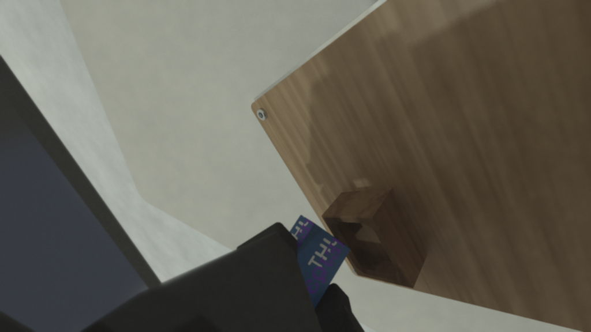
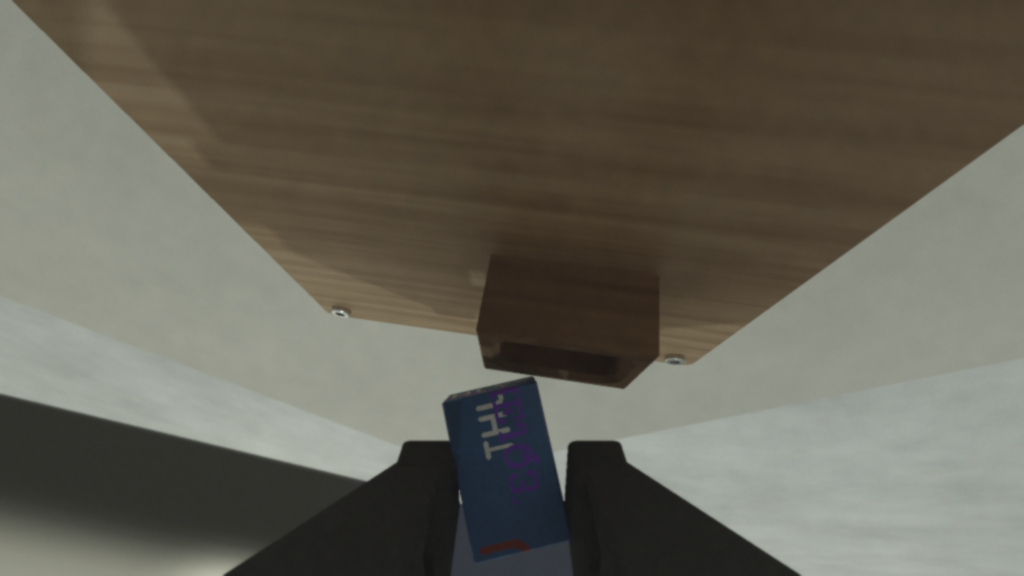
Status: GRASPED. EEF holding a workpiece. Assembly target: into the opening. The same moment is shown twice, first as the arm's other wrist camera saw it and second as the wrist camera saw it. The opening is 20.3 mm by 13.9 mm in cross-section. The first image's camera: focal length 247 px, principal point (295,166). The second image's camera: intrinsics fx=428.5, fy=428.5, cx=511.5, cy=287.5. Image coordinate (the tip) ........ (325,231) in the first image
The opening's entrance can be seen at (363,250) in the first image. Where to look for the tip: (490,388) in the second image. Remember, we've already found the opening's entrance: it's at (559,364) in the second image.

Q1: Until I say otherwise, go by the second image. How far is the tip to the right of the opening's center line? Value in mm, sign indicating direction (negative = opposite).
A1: -11.0
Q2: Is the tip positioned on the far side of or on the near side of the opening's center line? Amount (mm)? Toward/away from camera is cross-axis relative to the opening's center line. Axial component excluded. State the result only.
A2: 6.1 mm to the far side
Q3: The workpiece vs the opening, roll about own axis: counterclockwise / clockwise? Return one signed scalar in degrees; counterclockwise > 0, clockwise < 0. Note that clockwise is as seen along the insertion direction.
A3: 0
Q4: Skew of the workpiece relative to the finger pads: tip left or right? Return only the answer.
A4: Left
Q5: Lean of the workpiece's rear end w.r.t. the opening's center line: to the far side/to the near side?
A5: Far side
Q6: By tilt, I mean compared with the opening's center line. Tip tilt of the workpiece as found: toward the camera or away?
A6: As found, the tip is tilted 20° toward the camera.
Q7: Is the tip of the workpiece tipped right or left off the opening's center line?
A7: Left
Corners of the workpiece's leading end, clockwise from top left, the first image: (300,213), (314,222), (351,249), (334,238)
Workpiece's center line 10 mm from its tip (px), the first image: (307,259)
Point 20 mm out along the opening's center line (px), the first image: (328,306)
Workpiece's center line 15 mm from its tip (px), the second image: (508,475)
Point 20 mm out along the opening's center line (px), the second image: (545,498)
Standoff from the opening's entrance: 4.3 mm
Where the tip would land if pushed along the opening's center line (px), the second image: (494,364)
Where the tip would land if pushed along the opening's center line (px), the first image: (332,222)
